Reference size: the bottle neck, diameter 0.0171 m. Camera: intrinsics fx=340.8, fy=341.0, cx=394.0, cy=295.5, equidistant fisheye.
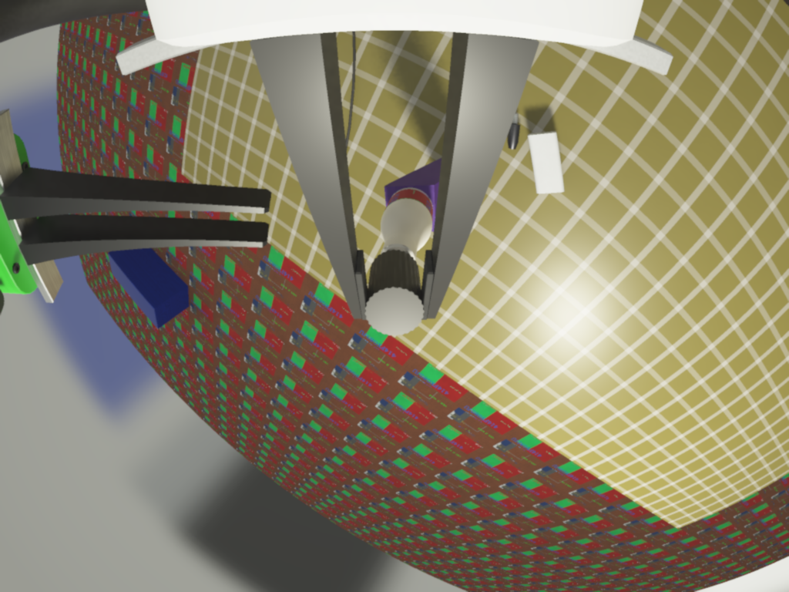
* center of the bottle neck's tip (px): (397, 260)
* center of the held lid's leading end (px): (394, 271)
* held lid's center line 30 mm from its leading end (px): (394, 310)
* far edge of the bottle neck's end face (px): (393, 275)
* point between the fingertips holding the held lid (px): (394, 309)
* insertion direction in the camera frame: [0.12, -0.52, 0.84]
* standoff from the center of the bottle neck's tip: 11.4 mm
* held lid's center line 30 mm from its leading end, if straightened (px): (384, 309)
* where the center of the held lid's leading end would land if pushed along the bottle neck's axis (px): (397, 260)

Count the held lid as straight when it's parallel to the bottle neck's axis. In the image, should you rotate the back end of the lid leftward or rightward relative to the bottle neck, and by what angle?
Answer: Leftward, 7°
